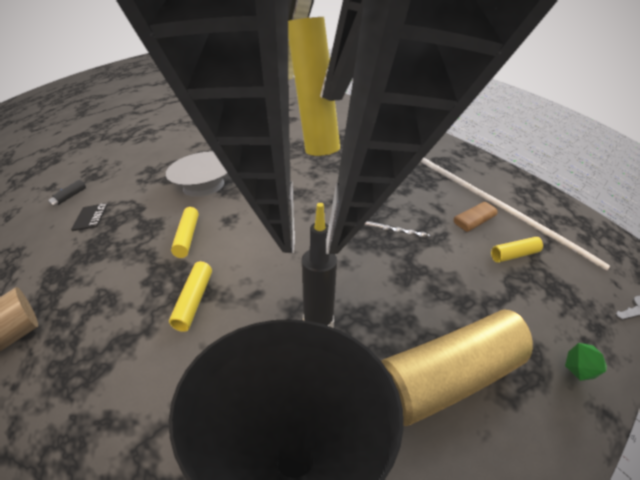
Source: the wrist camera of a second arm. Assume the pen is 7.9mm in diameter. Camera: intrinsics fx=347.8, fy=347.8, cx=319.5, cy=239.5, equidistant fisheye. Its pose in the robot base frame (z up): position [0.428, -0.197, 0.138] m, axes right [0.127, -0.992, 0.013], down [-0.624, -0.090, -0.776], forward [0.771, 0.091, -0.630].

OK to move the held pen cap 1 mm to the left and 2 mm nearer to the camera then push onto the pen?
Not yet. That move goes the wrong way. Swing the held pen cap's top 8° to the right and 6° nearer to the camera, pivoting on its bottom. Move the held pen cap 1 mm to the left and 2 mm further from the camera. Then slide it straight on.
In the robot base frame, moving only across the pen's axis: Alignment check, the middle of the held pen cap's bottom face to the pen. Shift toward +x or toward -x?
+x
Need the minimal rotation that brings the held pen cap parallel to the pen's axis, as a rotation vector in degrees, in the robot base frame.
[9, -5, 0]
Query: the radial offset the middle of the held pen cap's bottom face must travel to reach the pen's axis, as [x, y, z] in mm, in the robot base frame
[2.1, 0.8, 0.0]
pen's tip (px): (320, 204)
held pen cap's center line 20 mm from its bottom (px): (314, 87)
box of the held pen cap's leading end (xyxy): [305, 144, 340, 156]
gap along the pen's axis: 22 mm
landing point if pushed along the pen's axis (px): (321, 208)
